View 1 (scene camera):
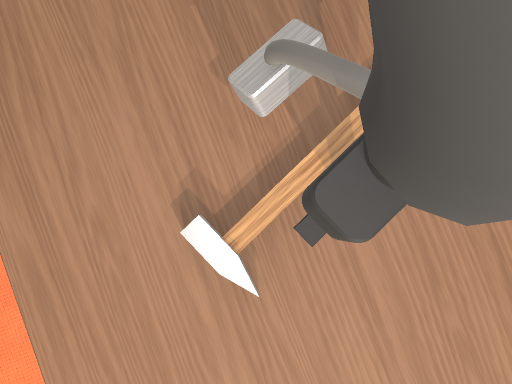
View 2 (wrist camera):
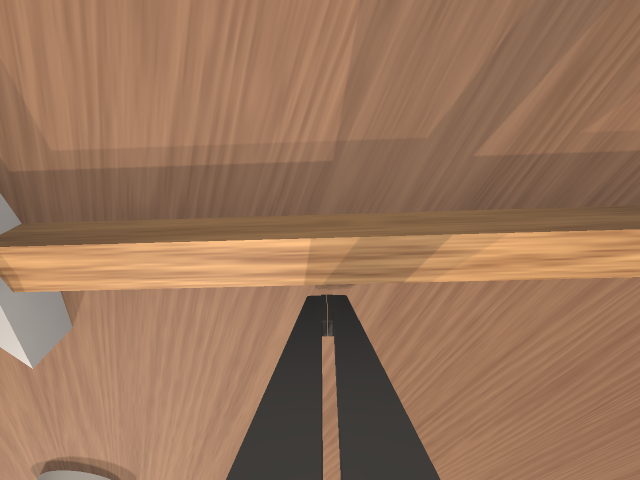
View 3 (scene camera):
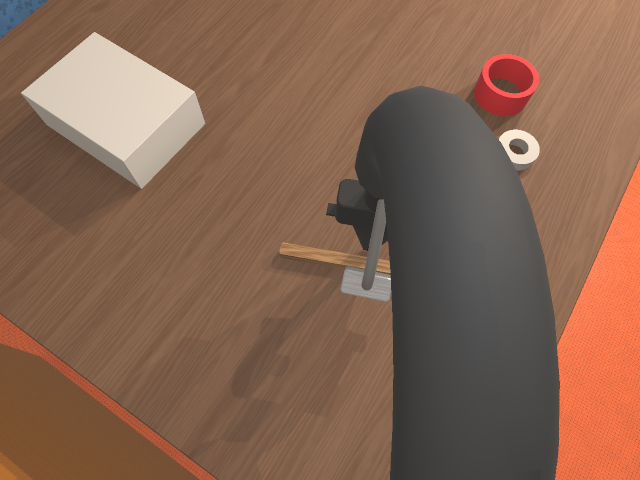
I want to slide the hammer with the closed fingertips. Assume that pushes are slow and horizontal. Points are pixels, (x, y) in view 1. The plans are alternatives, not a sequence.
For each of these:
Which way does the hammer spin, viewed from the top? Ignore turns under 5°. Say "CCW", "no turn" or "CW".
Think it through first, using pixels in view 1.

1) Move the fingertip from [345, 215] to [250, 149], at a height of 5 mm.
Center of mass: [237, 234]
Looking along the push, its line passes 66 mm right of the center of mass.
Pushing on the right turns it counterclockwise.
Answer: CCW

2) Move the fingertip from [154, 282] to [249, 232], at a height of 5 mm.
Center of mass: [237, 234]
Looking along the push, its line passes 3 mm right of the center of mass.
That leaves almost no lever to turn it.
Answer: no turn

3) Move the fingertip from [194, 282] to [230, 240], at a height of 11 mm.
Center of mass: [237, 234]
Looking along the push, its line passes 1 mm left of the center of mass.
That leaves almost no lever to turn it.
Answer: no turn

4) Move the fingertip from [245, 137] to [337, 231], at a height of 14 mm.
Center of mass: [237, 234]
Looking along the push, its line passes 61 mm left of the center of mass.
Pushing on the left turns it clockwise.
Answer: CW

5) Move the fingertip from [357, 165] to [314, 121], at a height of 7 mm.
Center of mass: [237, 234]
Looking along the push, its line passes 114 mm right of the center of mass.
Pushing on the right turns it counterclockwise.
Answer: CCW

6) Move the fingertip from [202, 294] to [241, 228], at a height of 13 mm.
Center of mass: [237, 234]
The line of the push goes through the center of mass.
That leaves almost no lever to turn it.
Answer: no turn

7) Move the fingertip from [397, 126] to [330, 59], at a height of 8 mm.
Center of mass: [237, 234]
Looking along the push, its line passes 162 mm right of the center of mass.
Pushing on the right turns it counterclockwise.
Answer: CCW

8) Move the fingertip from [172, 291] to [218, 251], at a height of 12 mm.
Center of mass: [237, 234]
The line of the push goes through the center of mass.
That leaves almost no lever to turn it.
Answer: no turn
